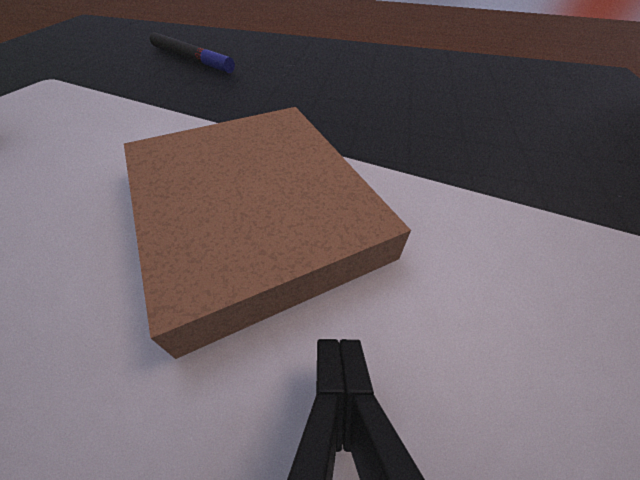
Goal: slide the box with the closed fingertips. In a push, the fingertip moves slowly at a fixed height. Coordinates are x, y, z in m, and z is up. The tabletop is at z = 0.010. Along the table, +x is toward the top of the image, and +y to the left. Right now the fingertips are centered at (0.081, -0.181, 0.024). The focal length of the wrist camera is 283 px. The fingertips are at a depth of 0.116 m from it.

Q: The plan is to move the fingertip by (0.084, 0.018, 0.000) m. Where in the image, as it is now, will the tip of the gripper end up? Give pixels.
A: (302, 216)

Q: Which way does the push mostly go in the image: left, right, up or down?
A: up

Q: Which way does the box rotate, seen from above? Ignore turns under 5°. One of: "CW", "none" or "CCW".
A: CCW
